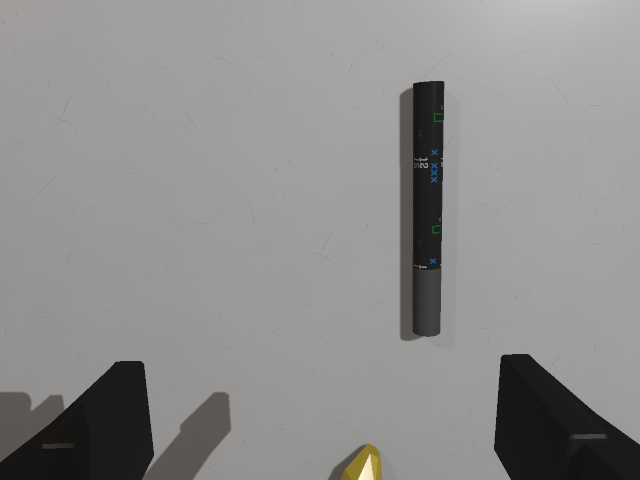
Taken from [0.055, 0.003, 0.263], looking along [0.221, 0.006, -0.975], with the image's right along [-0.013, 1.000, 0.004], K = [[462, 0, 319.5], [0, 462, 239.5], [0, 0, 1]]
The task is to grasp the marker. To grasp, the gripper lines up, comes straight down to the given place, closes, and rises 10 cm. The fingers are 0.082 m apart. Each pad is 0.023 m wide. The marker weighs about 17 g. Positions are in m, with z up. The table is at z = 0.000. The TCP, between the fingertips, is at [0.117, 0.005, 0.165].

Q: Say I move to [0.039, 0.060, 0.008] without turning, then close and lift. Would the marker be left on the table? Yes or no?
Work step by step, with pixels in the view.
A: Open fingertips: [348, 107] and [502, 104]
Their height above the table: 0.008 m
Way in: clear.
The fingers overlap it by 0.008 m from their tips.
Width at the pads: 0.016 m
Once gripped, the pads press on it about 5° from head-on.
Weight: about 17 g
Center of mass: [427, 214], 0.059 m horizontally from the middle of where it's gripped
The pads can hold that.
Answer: No
